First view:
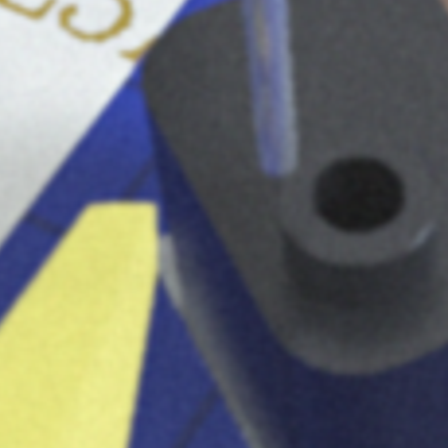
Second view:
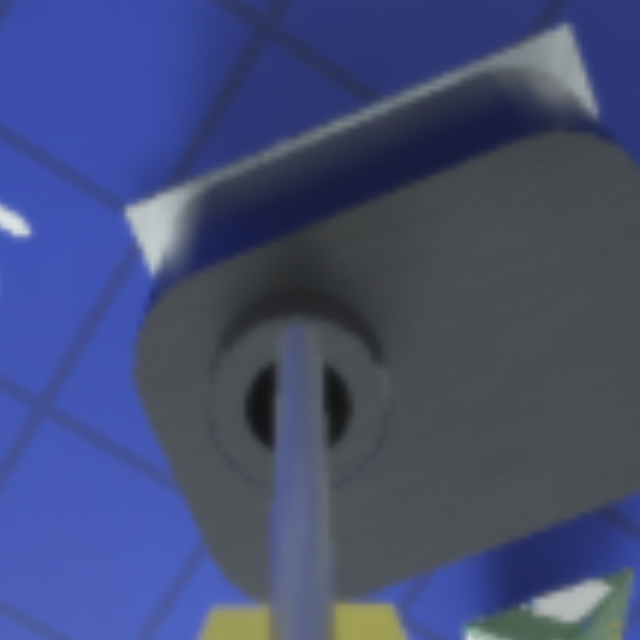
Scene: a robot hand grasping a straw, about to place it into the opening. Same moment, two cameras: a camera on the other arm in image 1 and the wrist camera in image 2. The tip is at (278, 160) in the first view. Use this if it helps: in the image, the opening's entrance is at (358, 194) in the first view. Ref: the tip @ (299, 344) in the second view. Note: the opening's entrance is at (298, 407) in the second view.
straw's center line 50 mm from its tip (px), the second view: (301, 507)
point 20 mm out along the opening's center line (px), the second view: (298, 465)
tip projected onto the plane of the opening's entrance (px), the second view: (299, 323)
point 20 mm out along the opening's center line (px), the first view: (355, 103)
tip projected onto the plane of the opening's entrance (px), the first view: (281, 198)
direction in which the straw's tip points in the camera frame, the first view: [-0.01, 0.54, 0.84]
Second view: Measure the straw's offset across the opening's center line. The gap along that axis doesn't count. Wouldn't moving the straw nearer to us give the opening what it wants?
No
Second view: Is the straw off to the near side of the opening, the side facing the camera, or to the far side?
near
